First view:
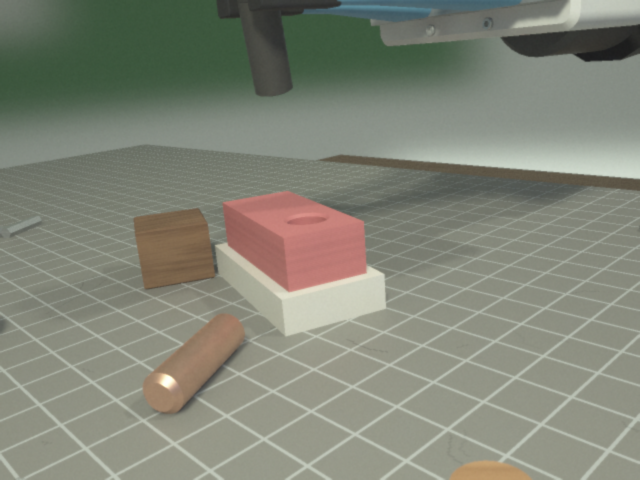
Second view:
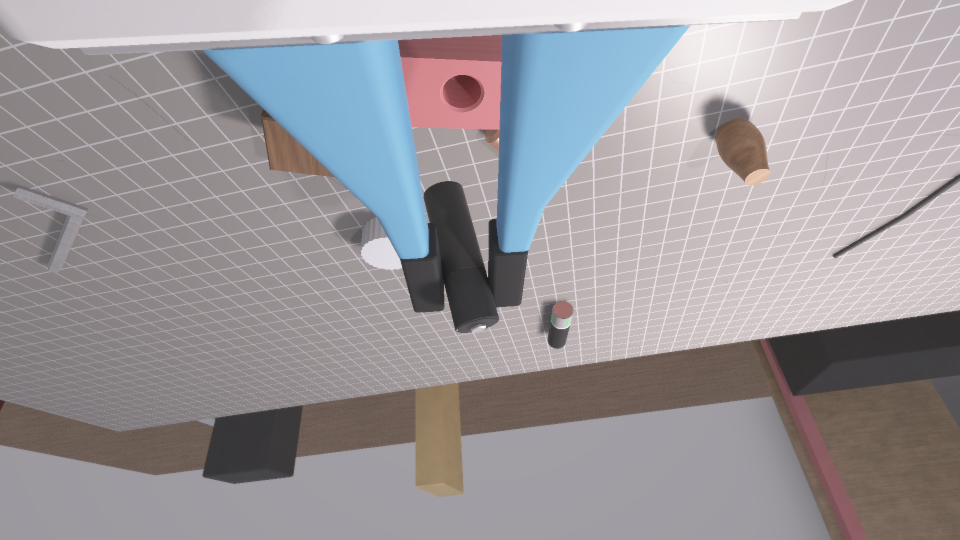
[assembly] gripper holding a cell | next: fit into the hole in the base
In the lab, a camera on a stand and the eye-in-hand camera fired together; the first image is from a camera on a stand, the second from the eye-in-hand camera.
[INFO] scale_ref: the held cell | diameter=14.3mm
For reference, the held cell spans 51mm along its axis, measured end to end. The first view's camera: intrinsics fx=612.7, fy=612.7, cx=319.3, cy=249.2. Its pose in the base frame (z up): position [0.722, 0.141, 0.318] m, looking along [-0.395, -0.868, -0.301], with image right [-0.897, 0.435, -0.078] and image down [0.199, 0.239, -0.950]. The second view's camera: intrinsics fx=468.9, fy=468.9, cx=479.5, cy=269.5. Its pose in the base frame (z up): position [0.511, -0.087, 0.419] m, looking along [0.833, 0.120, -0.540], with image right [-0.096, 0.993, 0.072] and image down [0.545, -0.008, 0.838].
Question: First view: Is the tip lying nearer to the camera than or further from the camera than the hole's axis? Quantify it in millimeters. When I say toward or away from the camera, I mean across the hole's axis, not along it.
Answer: Further, 6.4 mm
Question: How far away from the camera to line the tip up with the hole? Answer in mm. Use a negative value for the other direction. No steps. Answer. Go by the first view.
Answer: -6.4
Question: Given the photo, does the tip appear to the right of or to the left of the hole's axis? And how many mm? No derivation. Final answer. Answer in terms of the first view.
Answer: Left, 7.7 mm
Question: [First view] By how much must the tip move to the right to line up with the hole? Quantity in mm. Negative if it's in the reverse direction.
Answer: 7.7
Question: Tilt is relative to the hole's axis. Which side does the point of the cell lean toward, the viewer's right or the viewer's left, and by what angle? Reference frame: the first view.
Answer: The viewer's right, 5°
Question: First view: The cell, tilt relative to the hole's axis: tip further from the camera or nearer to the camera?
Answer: Further
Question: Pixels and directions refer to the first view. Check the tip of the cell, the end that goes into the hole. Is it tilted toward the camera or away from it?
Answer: Away from it
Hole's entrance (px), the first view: (306, 218)
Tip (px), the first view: (274, 90)
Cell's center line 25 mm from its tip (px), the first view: (261, 21)
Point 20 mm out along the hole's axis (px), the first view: (302, 167)
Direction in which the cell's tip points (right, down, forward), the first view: [0.14, 0.84, 0.52]
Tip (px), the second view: (443, 192)
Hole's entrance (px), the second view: (462, 93)
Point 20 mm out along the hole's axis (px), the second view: (464, 127)
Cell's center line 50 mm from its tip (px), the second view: (477, 325)
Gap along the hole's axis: 48.6 mm
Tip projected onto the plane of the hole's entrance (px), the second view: (439, 102)
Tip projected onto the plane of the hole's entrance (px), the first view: (286, 216)
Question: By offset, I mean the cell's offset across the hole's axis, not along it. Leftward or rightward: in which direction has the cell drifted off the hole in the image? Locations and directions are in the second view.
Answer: Leftward
